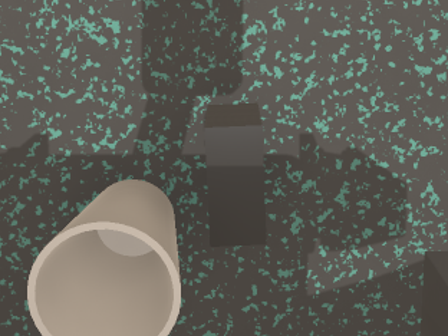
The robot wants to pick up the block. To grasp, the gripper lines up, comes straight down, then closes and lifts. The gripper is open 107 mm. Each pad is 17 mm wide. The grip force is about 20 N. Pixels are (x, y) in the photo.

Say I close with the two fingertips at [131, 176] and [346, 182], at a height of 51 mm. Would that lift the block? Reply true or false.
false
